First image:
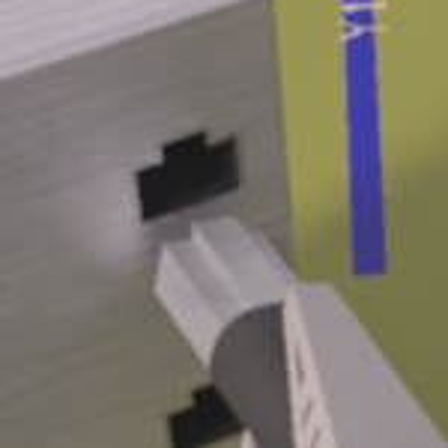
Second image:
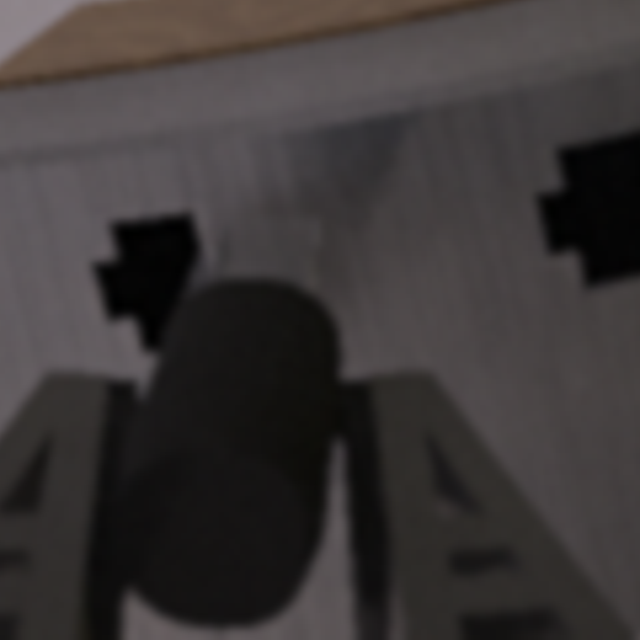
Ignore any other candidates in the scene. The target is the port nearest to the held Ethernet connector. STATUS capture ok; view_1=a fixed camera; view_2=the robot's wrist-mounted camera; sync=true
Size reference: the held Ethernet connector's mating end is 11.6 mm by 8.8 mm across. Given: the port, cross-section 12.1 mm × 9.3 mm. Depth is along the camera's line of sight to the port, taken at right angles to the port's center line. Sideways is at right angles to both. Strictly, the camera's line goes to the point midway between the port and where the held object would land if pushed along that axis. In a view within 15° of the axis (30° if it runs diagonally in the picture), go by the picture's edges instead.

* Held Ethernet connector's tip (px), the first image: (205, 257)
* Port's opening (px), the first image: (188, 180)
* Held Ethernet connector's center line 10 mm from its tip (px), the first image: (245, 313)
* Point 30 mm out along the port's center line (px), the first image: (316, 330)
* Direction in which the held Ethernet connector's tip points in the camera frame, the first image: [-0.47, -0.63, 0.62]
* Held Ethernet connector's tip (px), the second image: (274, 283)
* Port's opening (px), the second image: (167, 284)
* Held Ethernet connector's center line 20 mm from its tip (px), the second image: (247, 398)
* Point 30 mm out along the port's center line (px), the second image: (49, 463)
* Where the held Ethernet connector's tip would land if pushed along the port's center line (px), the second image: (280, 271)
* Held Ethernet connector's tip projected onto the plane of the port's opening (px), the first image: (195, 246)
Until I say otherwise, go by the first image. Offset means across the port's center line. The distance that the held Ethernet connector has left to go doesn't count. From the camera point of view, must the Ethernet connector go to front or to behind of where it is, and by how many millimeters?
To front, 8.1 mm
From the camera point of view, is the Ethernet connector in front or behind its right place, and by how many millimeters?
Behind, 8.1 mm
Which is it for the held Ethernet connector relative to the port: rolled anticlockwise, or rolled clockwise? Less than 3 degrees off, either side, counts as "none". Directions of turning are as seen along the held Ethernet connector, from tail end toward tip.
Clockwise
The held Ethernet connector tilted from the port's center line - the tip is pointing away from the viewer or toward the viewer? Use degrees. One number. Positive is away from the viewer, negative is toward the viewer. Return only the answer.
-4.9
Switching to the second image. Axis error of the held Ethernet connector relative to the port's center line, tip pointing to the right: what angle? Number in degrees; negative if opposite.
-4.4
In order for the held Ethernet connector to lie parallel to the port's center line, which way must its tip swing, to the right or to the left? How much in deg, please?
4.4 degrees right
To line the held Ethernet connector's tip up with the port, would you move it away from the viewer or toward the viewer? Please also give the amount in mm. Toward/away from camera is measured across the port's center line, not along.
5.6 mm away
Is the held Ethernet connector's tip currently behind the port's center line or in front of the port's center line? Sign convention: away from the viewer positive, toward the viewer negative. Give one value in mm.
-5.6
